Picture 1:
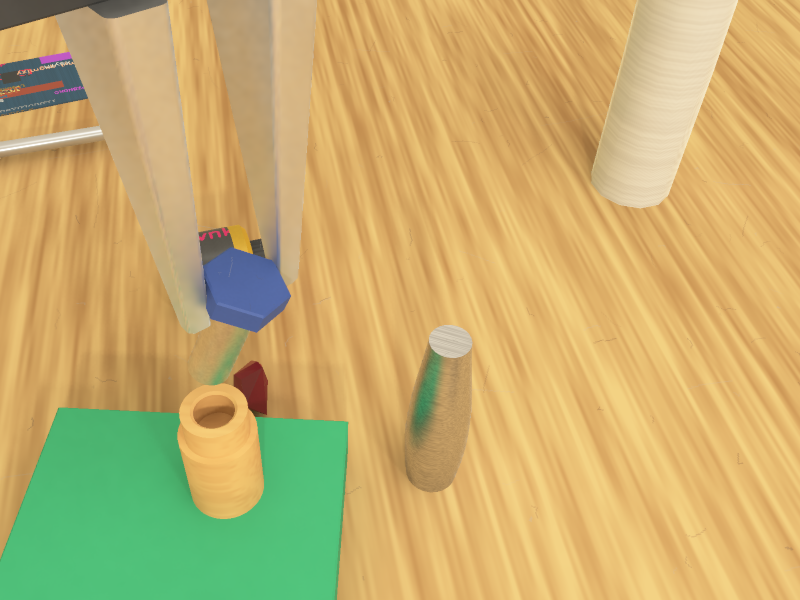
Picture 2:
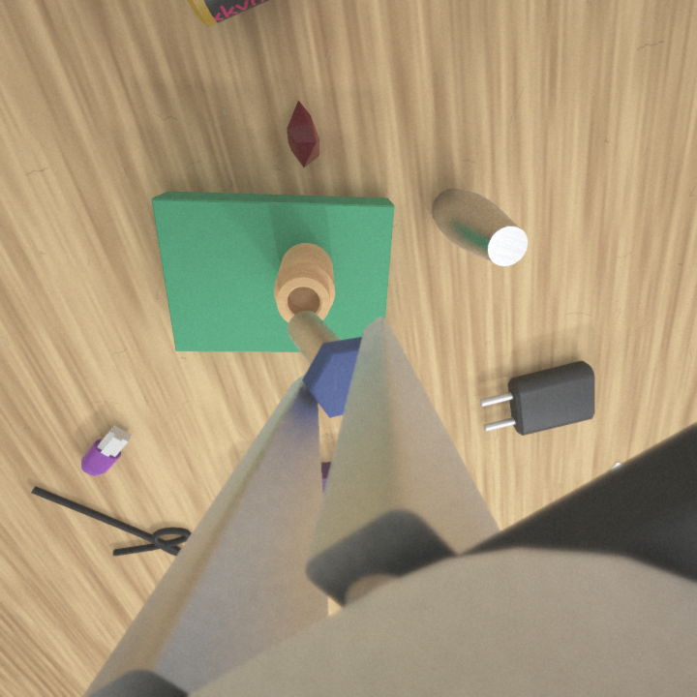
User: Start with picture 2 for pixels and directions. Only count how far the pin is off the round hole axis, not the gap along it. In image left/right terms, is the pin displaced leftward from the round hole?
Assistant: No
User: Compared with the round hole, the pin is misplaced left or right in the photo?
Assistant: Right
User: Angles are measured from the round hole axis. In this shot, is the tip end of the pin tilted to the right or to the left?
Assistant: It's tilted to the left.
